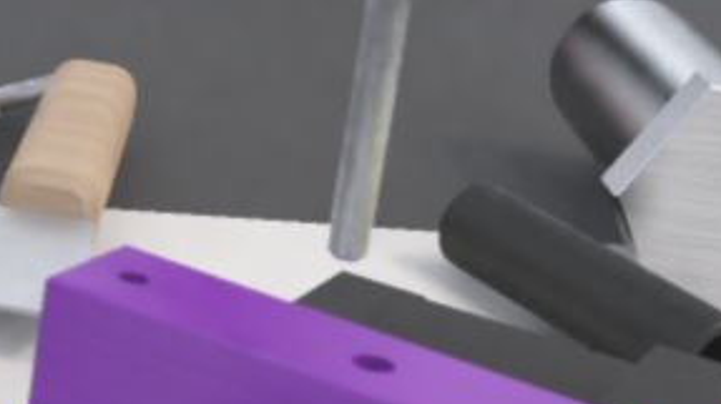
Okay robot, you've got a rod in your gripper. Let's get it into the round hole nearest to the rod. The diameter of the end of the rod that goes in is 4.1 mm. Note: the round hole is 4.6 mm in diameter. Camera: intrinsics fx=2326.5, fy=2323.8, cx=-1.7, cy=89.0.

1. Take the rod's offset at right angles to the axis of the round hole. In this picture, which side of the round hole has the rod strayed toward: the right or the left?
It has strayed toward the left.

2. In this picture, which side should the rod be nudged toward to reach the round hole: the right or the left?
It should be nudged toward the right.

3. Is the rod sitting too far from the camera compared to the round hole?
No

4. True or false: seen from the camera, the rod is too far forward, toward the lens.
True
